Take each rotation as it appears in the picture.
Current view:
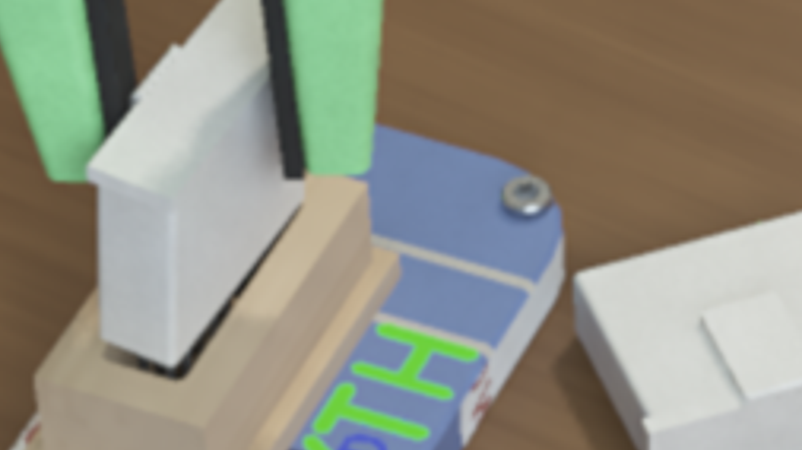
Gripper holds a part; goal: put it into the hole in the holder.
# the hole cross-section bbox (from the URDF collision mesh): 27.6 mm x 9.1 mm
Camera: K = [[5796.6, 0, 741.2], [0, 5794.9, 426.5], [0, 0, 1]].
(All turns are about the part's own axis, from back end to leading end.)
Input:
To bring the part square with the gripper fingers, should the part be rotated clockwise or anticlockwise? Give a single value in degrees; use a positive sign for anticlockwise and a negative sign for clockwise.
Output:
25
